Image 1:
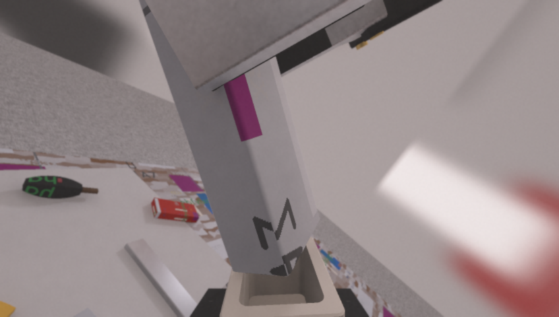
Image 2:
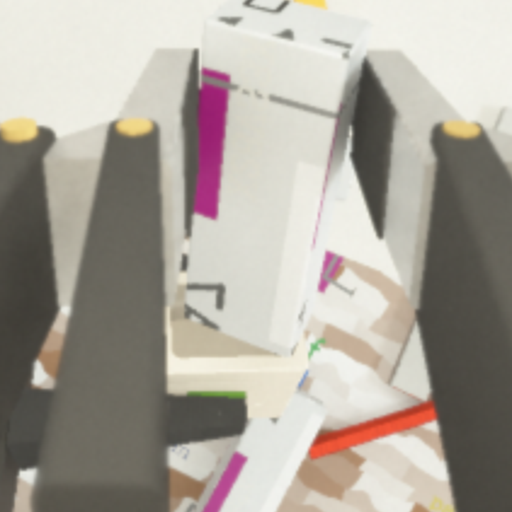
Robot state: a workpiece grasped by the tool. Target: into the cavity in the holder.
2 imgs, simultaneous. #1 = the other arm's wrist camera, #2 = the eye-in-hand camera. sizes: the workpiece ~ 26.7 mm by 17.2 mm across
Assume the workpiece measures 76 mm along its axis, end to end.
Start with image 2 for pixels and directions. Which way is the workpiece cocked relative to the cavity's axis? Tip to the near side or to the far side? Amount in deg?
Near side, 14.2 degrees
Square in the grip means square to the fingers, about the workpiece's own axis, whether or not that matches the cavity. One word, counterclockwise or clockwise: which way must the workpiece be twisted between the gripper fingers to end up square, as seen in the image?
counterclockwise
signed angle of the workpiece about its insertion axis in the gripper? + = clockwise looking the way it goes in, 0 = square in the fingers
+22.6°
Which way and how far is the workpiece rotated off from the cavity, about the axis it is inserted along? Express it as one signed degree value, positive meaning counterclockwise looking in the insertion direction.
-29.9°
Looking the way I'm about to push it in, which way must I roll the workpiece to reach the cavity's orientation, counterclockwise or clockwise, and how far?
Counterclockwise, 29.9°.
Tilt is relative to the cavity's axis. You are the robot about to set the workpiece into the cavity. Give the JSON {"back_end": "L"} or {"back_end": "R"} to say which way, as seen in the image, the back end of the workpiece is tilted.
{"back_end": "L"}
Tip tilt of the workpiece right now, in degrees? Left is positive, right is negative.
-7.1°
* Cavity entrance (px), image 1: [278, 265]
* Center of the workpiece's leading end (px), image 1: [281, 243]
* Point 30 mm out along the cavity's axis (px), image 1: [278, 158]
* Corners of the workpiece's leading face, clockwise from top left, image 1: [276, 222], [318, 220], [288, 276], [234, 271]
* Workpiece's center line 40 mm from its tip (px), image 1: [240, 109]
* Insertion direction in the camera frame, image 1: [0.00, 0.99, 0.11]
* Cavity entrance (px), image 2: [229, 318]
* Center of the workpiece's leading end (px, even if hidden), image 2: [249, 313]
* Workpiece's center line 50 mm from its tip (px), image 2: [273, 139]
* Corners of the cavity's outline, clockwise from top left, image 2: [168, 283], [283, 282], [293, 355], [171, 358]
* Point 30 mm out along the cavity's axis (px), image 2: [249, 253]
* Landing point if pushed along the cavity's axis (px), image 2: [246, 322]
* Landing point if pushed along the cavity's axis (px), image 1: [281, 257]
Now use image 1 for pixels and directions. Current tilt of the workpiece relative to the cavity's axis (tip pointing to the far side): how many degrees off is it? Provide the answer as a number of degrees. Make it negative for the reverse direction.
2.5
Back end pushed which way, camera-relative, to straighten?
Away from the camera.
